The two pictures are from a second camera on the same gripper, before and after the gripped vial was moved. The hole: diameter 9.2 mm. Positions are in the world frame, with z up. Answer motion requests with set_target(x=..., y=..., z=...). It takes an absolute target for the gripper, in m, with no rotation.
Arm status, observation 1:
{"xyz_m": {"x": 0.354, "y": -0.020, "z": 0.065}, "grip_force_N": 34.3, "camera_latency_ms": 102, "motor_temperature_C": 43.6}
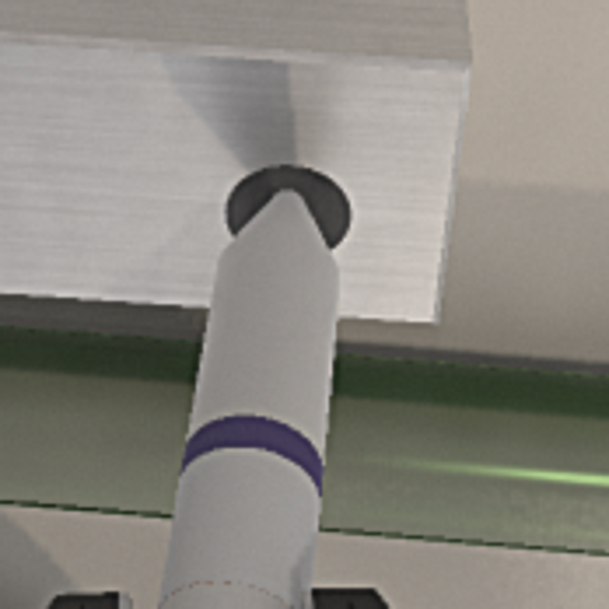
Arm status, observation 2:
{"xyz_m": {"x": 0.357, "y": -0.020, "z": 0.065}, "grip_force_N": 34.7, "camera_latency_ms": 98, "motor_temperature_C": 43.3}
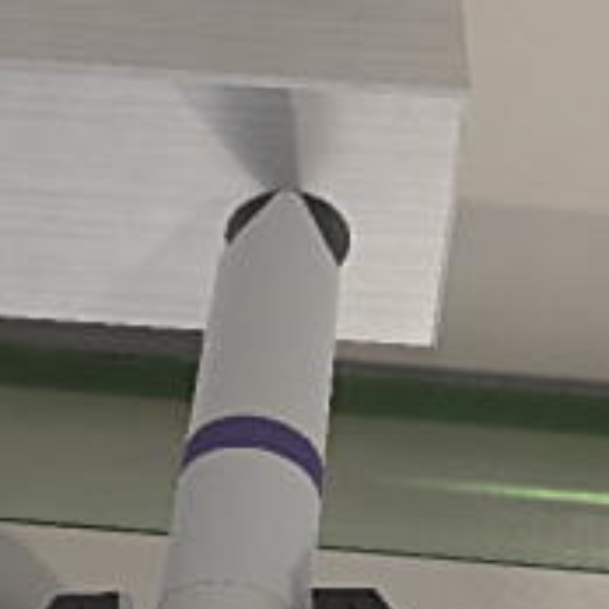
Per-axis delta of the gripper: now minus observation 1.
{"x": 0.003, "y": 0.000, "z": 0.000}
